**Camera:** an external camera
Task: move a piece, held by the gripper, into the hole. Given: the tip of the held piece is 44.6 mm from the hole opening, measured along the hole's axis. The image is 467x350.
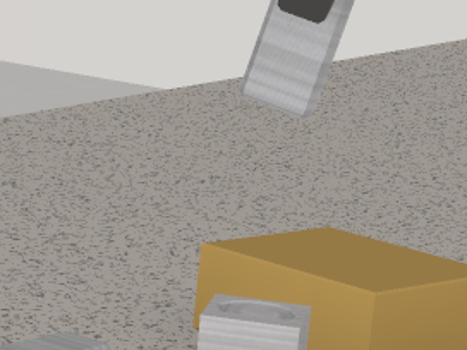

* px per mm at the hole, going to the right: 4.8

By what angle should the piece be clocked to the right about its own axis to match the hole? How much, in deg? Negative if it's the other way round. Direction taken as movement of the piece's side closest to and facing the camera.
+2
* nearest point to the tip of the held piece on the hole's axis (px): (278, 102)

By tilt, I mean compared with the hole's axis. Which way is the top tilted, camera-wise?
Toward the camera.

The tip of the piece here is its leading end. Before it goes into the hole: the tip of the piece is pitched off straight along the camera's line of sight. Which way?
Away from the lens
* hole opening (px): (256, 310)
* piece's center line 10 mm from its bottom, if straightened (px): (279, 56)
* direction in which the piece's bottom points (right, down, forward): [-0.30, 0.91, 0.29]

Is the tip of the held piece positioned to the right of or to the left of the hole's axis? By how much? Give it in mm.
left, 1 mm

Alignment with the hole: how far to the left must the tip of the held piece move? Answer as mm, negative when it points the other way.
-1

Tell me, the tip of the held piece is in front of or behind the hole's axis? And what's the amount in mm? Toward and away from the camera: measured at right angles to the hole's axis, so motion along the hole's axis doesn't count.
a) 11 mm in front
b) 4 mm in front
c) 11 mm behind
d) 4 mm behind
b

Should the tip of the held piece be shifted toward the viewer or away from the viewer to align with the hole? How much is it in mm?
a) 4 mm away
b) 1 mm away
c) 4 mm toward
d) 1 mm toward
a
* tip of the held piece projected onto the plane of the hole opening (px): (253, 314)

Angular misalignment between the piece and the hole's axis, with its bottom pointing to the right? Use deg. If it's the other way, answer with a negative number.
-14
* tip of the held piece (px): (274, 104)
